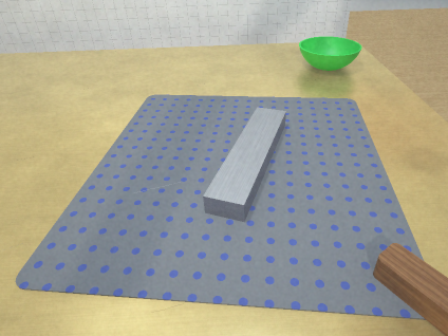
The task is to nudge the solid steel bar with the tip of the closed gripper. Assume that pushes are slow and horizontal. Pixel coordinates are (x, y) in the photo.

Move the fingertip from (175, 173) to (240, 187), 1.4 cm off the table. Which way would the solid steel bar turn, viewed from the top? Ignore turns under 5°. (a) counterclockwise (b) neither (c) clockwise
a
